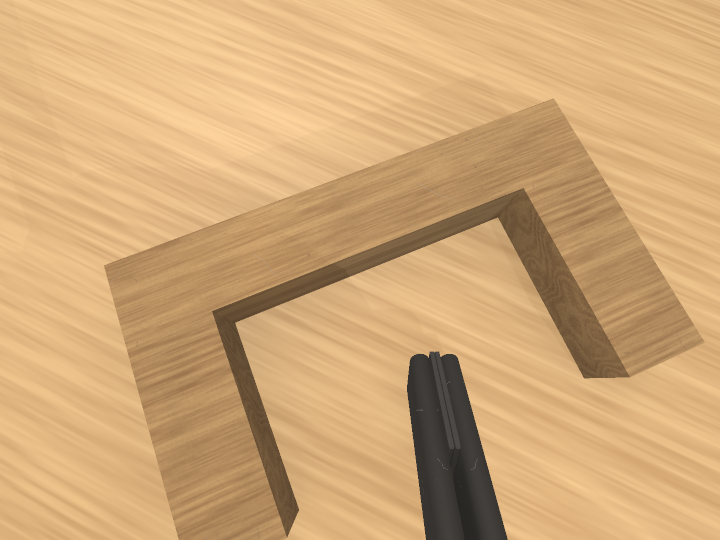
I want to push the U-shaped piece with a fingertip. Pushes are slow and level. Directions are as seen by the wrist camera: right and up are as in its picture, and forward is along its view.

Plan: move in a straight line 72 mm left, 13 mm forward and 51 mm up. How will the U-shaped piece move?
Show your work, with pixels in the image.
The push goes from (431, 371) to (211, 211).
In the image, it goes mostly left.
The center of mass is at (381, 278).
The push's line passes below the center of mass.
Pushing left, below the center of mass, turns it clockwise.
Answer: It slides, and turns clockwise by about 20° (seen from above).
